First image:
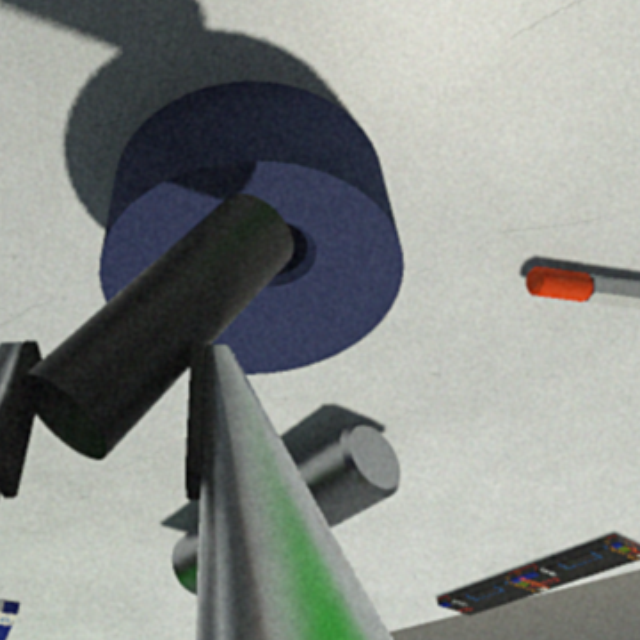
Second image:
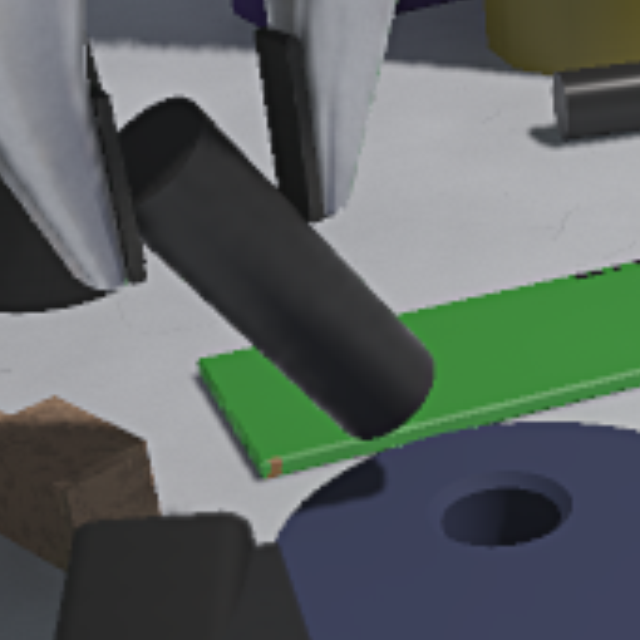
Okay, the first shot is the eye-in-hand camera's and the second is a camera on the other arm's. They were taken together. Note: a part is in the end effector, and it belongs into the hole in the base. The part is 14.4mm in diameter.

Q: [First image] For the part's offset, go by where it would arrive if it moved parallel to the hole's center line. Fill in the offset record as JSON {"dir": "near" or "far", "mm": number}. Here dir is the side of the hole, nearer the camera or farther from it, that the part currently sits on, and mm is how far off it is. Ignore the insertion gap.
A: {"dir": "near", "mm": 16}
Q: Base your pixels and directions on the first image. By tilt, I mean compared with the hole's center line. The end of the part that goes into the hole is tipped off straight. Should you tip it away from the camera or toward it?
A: toward
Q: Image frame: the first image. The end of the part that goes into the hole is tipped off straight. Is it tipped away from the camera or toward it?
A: away
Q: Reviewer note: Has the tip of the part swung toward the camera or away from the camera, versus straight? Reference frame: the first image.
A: The tip has swung 5° away from the camera.
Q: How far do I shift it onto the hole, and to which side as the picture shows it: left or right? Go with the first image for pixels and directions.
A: 2 mm to the right
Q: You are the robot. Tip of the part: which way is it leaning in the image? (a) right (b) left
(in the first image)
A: a
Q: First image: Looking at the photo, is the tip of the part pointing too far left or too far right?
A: It's pointing too far right.
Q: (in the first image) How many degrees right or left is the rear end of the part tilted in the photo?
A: 34° left.
